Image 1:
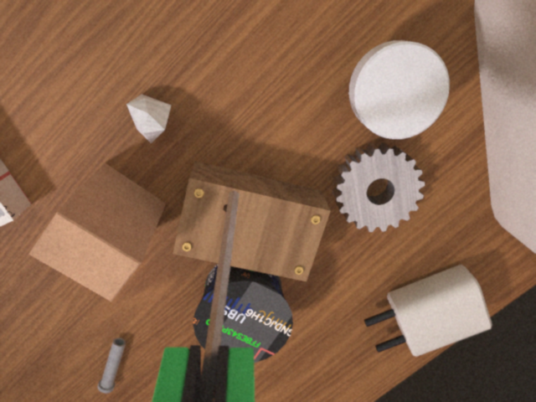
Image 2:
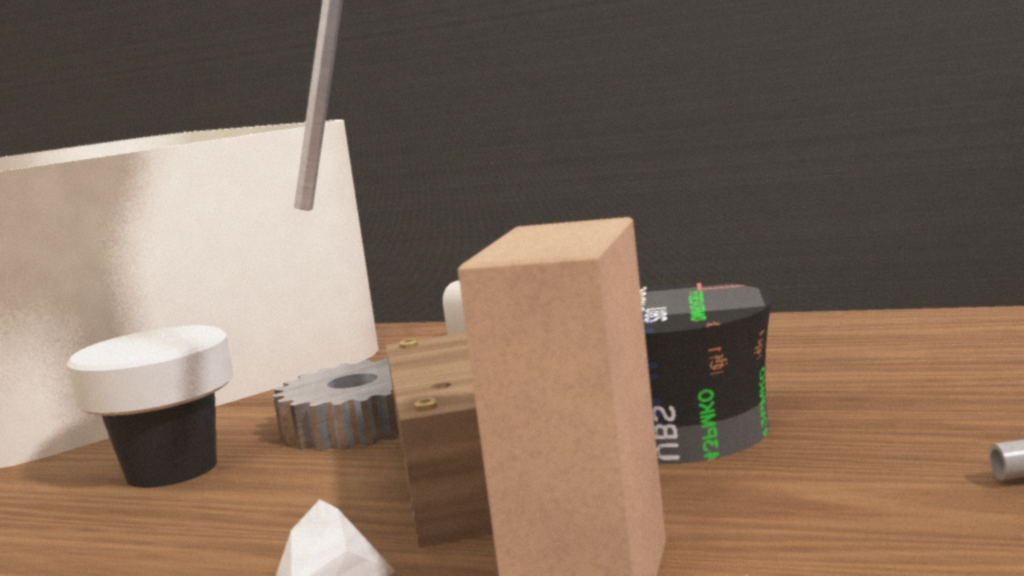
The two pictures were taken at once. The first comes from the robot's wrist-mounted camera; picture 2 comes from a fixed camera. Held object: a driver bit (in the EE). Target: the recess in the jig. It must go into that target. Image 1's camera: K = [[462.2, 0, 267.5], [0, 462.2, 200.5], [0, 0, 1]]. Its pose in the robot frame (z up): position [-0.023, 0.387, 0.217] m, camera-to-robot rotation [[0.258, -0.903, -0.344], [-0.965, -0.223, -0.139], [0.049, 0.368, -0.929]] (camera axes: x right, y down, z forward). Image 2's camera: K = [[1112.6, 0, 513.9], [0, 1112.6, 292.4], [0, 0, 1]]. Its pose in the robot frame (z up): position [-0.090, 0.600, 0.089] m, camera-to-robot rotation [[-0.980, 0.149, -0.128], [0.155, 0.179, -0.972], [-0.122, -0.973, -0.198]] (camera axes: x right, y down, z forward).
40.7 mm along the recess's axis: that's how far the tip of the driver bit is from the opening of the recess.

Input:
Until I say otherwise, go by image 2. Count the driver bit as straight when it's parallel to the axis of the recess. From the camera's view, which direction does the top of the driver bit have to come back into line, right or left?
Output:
Left
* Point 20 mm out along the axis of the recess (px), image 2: (428, 292)
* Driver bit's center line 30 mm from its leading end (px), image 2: (324, 56)
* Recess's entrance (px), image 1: (228, 208)
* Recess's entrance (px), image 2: (441, 385)
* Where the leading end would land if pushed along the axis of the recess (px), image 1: (235, 160)
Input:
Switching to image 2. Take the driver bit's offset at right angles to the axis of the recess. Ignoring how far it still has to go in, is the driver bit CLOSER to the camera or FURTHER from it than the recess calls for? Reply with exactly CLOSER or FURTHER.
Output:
CLOSER
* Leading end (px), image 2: (303, 209)
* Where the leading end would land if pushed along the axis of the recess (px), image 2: (334, 405)
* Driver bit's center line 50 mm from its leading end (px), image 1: (218, 310)
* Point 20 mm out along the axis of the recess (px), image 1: (226, 227)
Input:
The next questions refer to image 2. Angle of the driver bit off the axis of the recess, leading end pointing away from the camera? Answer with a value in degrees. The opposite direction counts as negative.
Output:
0
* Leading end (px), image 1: (234, 194)
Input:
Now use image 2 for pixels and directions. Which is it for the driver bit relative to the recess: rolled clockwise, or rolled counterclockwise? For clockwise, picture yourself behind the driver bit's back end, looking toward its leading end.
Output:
Counterclockwise
